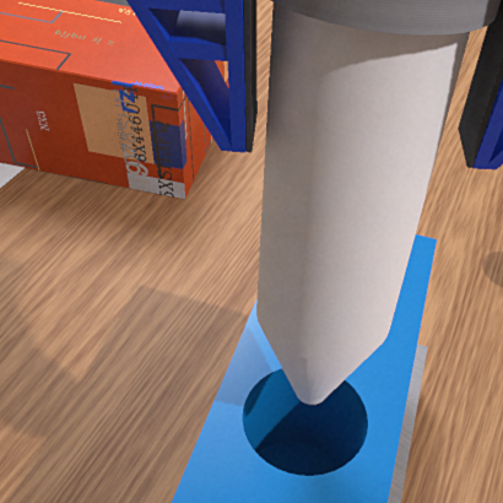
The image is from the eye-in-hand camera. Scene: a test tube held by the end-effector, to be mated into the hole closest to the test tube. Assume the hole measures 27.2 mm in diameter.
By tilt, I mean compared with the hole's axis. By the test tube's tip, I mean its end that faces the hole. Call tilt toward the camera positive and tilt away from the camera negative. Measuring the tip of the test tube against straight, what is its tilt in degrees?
+9°
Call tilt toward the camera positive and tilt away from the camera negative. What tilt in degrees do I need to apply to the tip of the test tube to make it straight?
-9°
